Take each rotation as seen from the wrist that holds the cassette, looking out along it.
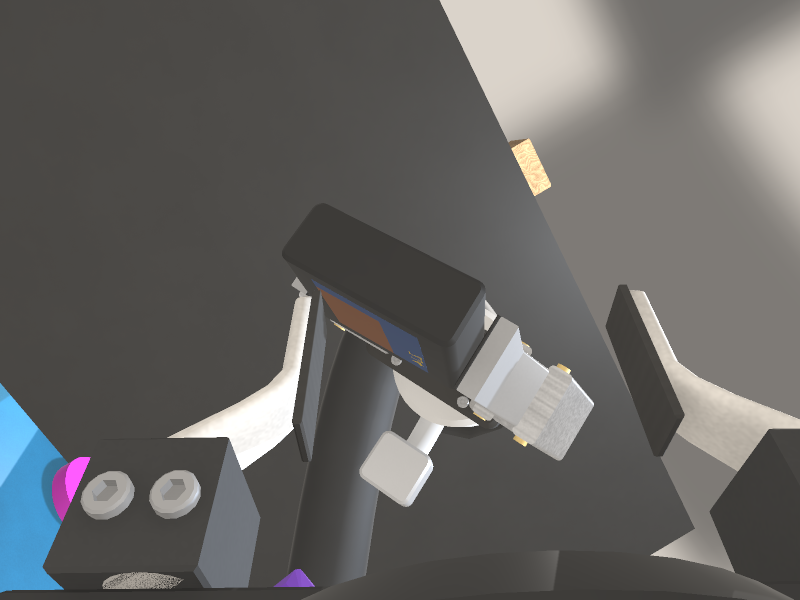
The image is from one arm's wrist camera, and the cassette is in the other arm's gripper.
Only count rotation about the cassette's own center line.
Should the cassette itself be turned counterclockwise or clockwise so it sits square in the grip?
Counterclockwise
